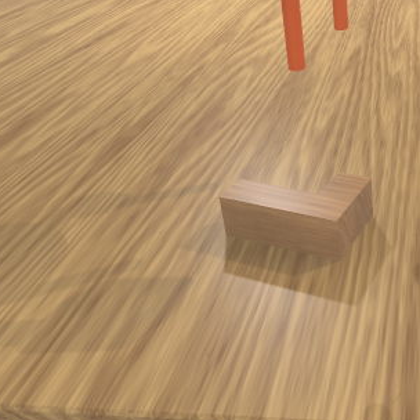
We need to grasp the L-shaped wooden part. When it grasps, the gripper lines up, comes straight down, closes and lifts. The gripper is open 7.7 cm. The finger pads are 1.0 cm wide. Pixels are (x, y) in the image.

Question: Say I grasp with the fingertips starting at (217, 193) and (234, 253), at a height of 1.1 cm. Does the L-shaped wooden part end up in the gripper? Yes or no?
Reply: No
